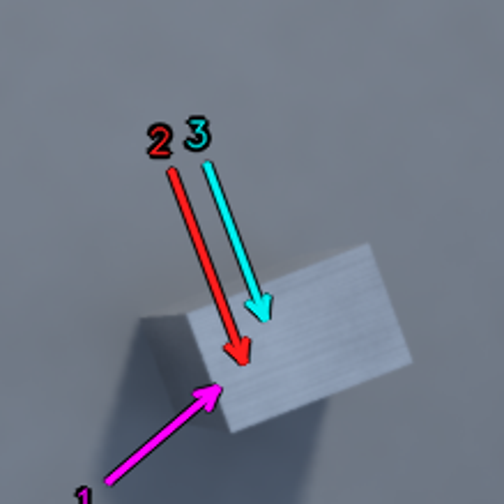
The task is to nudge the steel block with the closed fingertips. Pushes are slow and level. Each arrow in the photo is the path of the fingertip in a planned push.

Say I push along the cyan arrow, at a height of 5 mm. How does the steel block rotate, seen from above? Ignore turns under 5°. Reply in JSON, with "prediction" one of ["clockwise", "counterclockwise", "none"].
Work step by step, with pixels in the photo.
The push goes from (207, 165) to (264, 317).
In the photo, it goes mostly down.
The center of mass is at (267, 338). Projected to the push's height, it's at (249, 338).
The push's line passes right of the center of mass.
Pushing down, right of the center of mass, turns it clockwise.
Answer: {"prediction": "clockwise"}
